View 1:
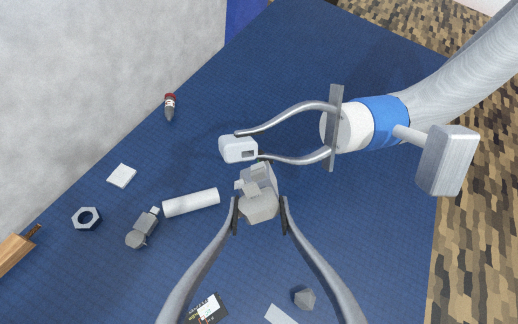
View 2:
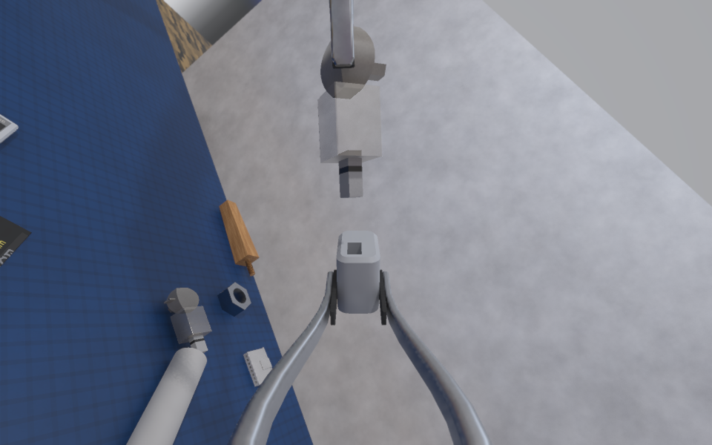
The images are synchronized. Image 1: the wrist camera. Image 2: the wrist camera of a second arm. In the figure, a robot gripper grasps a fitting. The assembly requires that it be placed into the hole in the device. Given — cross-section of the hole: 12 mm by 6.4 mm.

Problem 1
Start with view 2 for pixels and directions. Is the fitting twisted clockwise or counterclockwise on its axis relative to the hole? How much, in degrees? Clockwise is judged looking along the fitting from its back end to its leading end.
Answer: counterclockwise, 22°

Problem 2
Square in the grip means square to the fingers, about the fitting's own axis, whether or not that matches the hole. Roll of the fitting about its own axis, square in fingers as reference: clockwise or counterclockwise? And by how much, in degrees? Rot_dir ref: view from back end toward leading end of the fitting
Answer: counterclockwise, 22°

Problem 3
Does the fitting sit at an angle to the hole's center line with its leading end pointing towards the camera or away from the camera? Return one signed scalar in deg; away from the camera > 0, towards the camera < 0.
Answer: -18

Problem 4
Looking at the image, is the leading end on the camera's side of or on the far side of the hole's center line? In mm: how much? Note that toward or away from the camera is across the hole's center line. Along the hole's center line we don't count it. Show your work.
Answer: View 2: leading end at (351, 197), hole at (354, 248)
View 1: leading end at (258, 165), hole at (247, 153)
Let g be the gap along the axis, d the offset away from view 2's camera, and s the offset to the right in view 2
s ≈ -1.3 mm
In view 2 it looks 20.9 mm out along the axis: 0.9 g + 0.44 d = 20.9
In view 1 it looks 0.9 mm across the axis (right is positive): -0.85 d + 0.53 s = 0.9
Solving: g = 24.1 mm, d = -1.9 mm
Final answer: camera's side, 1.9 mm

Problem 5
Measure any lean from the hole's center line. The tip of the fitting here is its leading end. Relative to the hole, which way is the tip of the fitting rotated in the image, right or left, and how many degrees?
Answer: Right, 2 degrees

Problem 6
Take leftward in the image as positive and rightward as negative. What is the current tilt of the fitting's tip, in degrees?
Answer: -2°
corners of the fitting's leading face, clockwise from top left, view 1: (251, 165), (263, 160), (265, 166), (253, 170)
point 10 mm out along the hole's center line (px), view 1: (251, 158)
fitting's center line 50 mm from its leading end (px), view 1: (259, 201)
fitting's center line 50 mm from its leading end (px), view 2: (346, 73)
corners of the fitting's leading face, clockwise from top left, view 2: (340, 198), (349, 197), (362, 196), (352, 197)
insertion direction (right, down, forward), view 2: [0.00, 0.93, 0.38]
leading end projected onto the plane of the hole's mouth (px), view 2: (351, 250)
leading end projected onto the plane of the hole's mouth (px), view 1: (249, 154)
